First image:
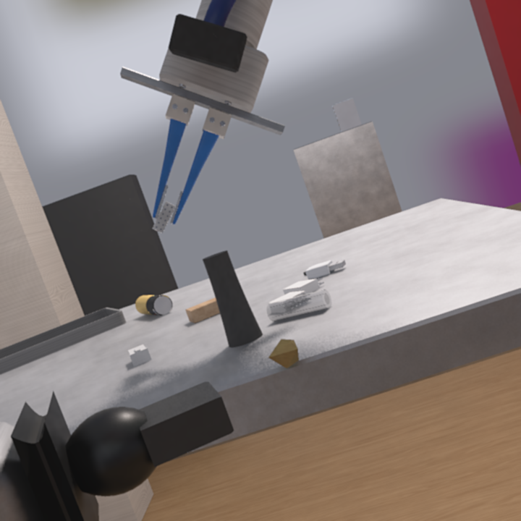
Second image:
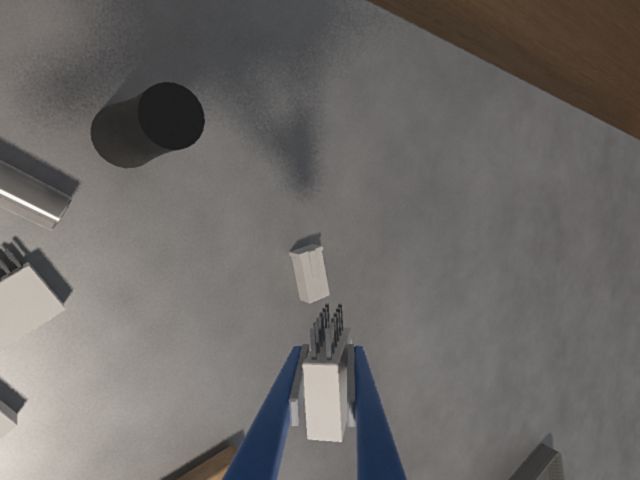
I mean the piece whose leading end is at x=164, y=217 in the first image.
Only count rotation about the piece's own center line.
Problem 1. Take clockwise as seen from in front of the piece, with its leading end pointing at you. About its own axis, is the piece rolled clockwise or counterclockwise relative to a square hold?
Clockwise
